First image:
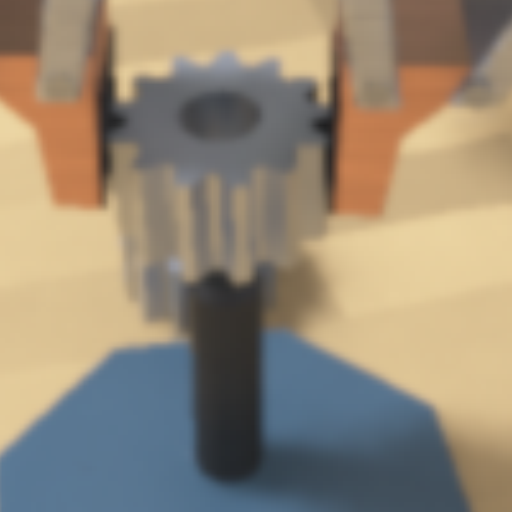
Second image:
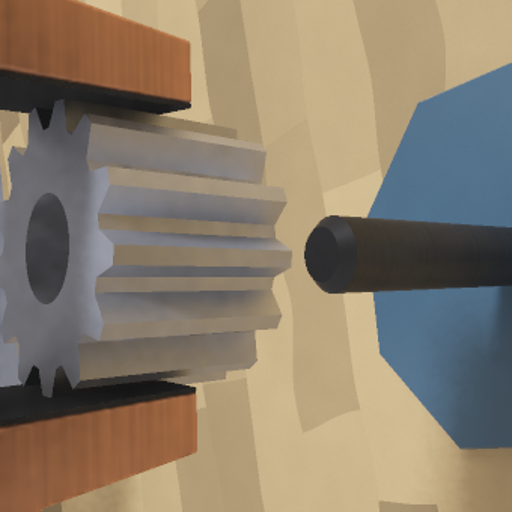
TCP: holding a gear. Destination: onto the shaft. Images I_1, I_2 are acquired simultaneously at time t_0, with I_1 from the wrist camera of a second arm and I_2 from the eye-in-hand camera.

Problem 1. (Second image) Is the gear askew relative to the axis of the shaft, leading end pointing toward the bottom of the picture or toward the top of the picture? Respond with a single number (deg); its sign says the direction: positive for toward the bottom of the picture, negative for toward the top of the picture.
1
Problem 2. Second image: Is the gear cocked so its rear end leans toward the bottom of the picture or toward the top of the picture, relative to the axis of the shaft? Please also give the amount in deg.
Up, 1°
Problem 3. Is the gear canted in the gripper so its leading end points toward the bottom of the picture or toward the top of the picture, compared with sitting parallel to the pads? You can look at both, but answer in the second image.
Down
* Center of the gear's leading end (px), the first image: [224, 208]
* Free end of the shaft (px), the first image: [225, 272]
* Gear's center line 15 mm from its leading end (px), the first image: [220, 139]
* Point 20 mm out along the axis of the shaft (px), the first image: [223, 185]
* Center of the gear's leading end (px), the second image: [218, 253]
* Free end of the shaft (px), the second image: [321, 254]
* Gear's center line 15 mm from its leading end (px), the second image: [95, 249]
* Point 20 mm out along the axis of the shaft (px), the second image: [190, 253]
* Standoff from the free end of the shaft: 16 mm
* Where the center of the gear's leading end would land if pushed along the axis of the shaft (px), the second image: [317, 254]
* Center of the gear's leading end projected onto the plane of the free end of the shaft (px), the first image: [225, 276]
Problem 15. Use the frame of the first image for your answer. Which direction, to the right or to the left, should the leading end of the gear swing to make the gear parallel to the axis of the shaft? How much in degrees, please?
Left, 1°
